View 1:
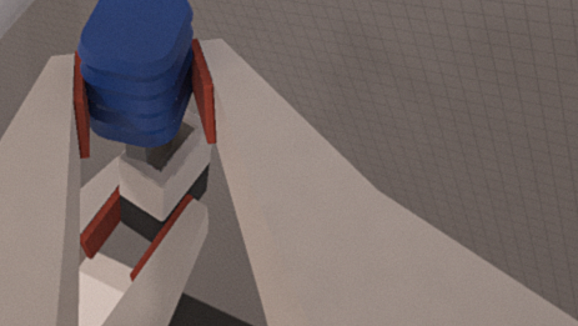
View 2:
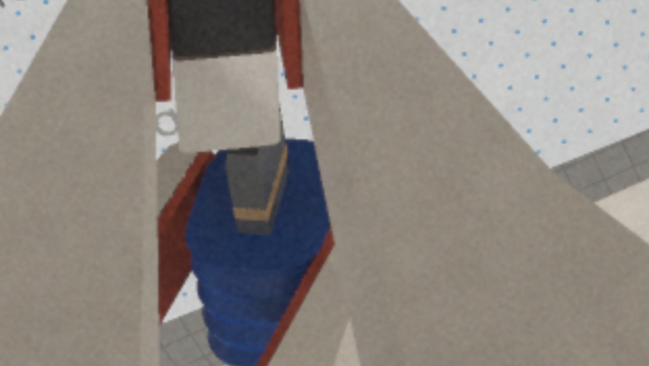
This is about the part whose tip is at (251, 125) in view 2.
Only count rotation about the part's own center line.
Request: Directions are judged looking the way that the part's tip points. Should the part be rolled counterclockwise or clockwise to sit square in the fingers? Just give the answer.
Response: Counterclockwise
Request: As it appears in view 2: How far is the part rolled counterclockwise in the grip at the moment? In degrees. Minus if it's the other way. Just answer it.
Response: 23
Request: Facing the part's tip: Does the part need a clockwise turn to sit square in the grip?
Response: Yes
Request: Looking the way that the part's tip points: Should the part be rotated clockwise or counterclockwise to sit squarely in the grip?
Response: Counterclockwise
